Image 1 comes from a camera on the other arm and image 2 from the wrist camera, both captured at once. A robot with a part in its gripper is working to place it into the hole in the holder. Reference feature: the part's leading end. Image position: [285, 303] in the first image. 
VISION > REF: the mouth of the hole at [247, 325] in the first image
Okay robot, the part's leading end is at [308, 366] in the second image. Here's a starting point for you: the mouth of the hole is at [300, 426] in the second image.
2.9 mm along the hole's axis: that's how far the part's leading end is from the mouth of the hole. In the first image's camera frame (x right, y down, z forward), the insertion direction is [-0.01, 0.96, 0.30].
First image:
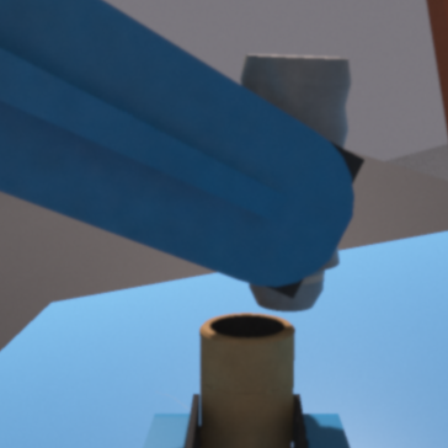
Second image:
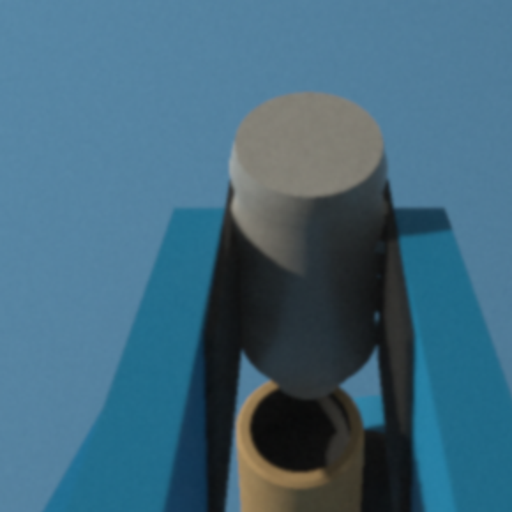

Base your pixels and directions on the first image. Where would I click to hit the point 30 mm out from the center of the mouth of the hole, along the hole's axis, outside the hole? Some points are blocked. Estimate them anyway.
[248, 83]
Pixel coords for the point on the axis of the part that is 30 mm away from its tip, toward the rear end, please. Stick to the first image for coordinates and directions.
[296, 58]
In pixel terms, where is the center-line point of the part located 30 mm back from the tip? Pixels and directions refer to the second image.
[308, 143]
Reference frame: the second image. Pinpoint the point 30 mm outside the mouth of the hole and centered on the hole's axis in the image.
[298, 218]
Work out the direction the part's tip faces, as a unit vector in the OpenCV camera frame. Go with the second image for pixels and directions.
[0.00, 0.77, 0.63]
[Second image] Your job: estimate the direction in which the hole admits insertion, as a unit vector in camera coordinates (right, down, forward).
[0.00, 0.76, 0.65]
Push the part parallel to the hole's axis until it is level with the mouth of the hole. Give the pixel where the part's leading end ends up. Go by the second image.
[308, 383]
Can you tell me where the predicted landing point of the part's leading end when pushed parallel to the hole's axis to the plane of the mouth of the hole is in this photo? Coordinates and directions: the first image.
[284, 325]
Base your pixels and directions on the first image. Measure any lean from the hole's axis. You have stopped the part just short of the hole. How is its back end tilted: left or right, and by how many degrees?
Right, 2°
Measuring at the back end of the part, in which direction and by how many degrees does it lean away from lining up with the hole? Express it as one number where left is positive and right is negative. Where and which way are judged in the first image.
-2°
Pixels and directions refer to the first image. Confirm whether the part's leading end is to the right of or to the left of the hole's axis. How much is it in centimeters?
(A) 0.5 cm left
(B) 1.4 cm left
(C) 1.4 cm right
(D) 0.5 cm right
D
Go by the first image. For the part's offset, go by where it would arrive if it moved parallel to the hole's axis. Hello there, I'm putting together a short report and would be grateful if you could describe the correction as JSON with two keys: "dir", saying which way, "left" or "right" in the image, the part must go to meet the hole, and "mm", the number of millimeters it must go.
{"dir": "left", "mm": 5}
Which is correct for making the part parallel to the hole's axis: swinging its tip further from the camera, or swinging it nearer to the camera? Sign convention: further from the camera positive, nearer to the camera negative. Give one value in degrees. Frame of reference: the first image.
0
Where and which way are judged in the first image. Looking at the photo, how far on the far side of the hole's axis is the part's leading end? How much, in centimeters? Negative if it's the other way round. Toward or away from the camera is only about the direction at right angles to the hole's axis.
0.0
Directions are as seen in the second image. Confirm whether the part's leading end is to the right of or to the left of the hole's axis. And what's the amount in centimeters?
right, 0.1 cm
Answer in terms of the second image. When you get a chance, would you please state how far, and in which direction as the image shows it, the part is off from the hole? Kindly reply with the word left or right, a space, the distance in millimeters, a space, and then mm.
right 1 mm
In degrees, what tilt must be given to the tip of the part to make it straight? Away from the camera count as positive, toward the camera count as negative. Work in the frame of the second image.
+2°
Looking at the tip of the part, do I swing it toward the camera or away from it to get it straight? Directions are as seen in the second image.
Away
